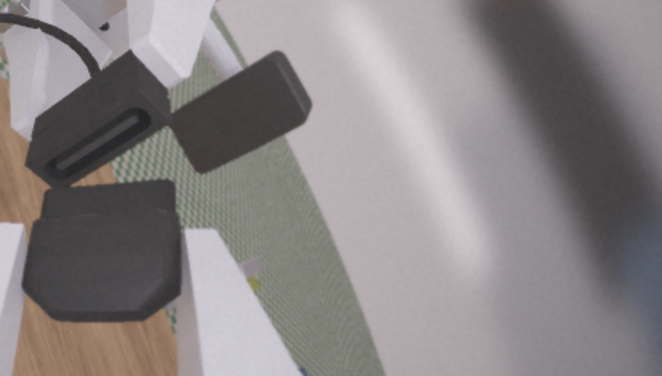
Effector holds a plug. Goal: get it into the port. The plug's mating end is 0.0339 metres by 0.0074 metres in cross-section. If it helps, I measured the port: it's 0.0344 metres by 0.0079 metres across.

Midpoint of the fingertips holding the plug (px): [102, 250]
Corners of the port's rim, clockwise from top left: [38, 167], [137, 102], [156, 122], [58, 183]

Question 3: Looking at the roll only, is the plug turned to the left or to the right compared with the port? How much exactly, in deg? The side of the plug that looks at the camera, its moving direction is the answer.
Right, 27°
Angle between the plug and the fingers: 14°

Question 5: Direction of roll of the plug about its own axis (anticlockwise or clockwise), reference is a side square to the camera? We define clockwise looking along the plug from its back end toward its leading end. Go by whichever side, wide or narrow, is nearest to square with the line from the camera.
Anticlockwise

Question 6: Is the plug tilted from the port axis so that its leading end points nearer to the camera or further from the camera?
Nearer

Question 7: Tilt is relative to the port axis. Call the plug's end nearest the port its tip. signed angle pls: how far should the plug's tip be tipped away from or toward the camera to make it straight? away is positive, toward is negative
+12°
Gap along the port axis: 11.7 mm
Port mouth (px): [95, 146]
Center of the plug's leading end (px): [109, 191]
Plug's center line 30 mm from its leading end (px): [98, 303]

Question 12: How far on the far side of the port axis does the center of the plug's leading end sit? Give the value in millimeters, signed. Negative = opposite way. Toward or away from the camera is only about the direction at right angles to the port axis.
4.8

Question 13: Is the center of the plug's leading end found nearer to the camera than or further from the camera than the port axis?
Further

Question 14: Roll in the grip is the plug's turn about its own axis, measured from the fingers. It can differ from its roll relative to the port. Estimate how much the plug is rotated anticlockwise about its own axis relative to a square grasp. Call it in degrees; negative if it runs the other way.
15

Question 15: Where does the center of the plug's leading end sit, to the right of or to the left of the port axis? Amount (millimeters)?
Right, 4.1 mm

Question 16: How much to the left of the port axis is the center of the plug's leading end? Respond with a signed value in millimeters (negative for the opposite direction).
-4.1

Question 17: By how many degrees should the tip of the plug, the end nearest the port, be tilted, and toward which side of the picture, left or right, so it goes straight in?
2° to the left

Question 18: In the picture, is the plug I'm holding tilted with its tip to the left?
No
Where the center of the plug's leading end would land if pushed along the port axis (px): [110, 160]
